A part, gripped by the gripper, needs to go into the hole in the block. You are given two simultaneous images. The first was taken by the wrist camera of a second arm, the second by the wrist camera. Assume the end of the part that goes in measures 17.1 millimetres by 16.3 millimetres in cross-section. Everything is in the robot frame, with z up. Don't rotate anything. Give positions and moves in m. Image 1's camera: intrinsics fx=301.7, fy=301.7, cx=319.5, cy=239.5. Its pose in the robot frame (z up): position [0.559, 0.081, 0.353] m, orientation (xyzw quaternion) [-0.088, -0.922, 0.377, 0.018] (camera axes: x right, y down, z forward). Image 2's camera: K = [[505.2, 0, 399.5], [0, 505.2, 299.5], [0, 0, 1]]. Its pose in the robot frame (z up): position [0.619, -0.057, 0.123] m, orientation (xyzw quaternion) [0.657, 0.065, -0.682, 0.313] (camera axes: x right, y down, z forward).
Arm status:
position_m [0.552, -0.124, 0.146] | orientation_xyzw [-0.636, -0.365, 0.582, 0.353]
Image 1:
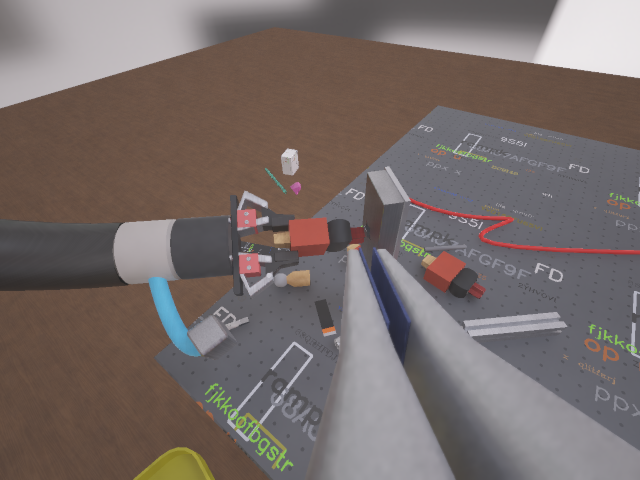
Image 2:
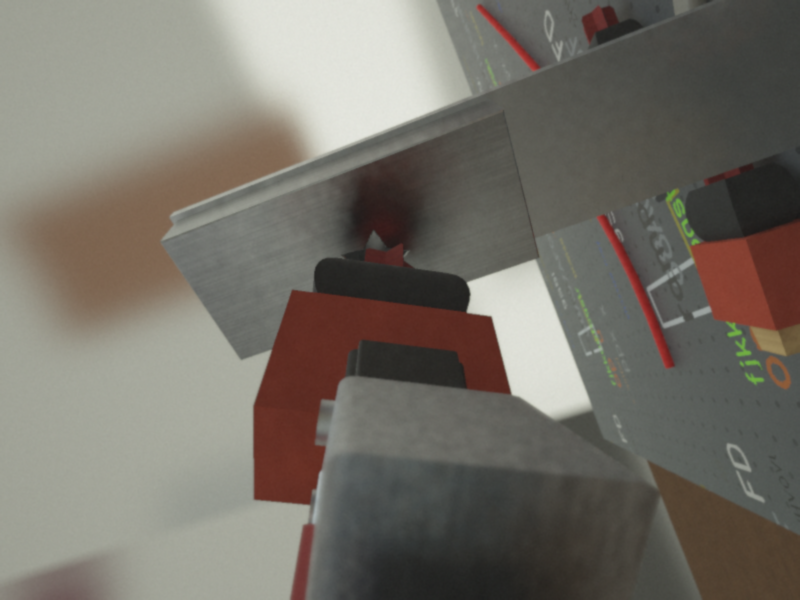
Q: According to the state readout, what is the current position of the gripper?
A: [0.552, -0.124, 0.146]

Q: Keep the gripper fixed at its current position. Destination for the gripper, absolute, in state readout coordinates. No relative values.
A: [0.552, -0.124, 0.146]
